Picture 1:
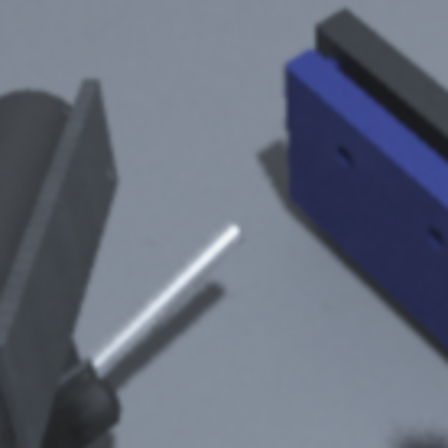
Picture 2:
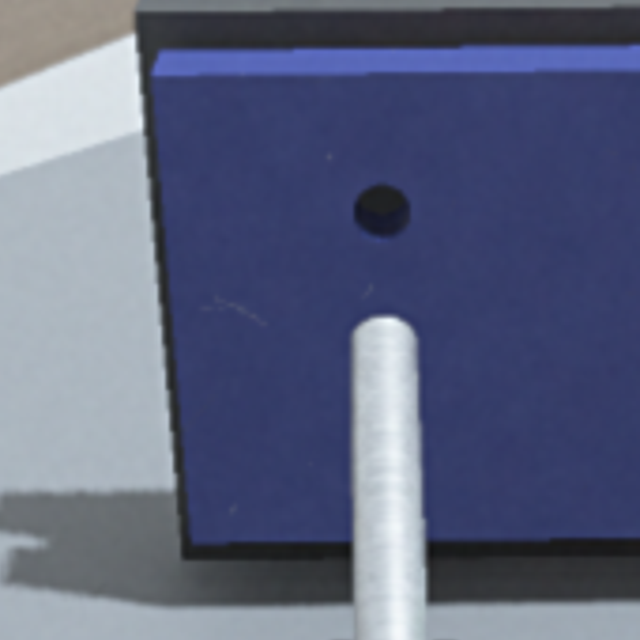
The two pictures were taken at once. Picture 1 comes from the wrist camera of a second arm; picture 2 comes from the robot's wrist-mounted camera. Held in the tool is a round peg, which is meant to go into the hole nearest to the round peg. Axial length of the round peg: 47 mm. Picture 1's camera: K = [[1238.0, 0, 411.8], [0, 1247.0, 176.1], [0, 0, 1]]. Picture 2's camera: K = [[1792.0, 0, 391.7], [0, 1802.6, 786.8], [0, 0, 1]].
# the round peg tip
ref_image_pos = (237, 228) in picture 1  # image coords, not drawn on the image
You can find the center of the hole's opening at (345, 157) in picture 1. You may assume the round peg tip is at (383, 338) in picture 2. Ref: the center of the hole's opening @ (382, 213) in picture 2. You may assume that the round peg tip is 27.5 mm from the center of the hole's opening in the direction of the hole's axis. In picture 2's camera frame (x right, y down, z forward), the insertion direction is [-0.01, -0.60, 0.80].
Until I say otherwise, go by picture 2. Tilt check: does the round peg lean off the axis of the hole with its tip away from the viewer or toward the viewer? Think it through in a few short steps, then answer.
Tip at (383, 338)
20 mm back along its center line: (388, 537)
If it were straight, that would be at (384, 458)
The difference has a component of 85.9 px away from the viewer
At about 13.22 px/mm, that's 85.9 / 13.22 = 6.5 mm
Its rear end leans asin(6.5 / 20) = 19° that way, so its tip points toward the viewer
=> Toward

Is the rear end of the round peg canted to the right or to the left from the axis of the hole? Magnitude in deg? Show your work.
Tip at (383, 338)
20 mm back along its center line: (388, 537)
If it were straight, that would be at (384, 458)
The difference has a component of 2.5 px to the right
At about 14.66 px/mm, that's 2.5 / 14.66 = 0.2 mm
Its rear end leans asin(0.2 / 20) = 1° that way, so its tip points to the left
=> Right, 1°

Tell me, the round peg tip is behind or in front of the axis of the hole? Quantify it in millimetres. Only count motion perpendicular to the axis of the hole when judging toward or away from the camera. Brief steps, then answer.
Picture 2: tip at (383, 338), hole at (382, 213)
Picture 1: tip at (237, 228), hole at (345, 157)
Let g be the gap along the axis, d the offset away from picture 2's camera, and s the offset to the right in picture 2
s ≈ 0.0 mm
In picture 2 it looks 9.0 mm out along the axis: 0.33 g + 0.94 d = 9.0
In picture 1 it looks 24.9 mm out along the axis: 0.91 g + 0.36 d - 0.22 s = 24.9
Solving: g = 27.4 mm, d = 0.0 mm
=> 0.0 mm
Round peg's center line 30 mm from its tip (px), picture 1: (122, 339)
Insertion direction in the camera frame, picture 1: [0.73, -0.51, 0.46]
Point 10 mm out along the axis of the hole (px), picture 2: (382, 254)
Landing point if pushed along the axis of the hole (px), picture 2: (382, 212)
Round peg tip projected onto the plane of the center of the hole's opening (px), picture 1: (345, 156)

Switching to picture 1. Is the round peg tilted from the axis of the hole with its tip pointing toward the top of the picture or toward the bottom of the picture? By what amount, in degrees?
Up, 10°

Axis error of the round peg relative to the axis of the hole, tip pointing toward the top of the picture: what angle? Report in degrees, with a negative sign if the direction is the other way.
10
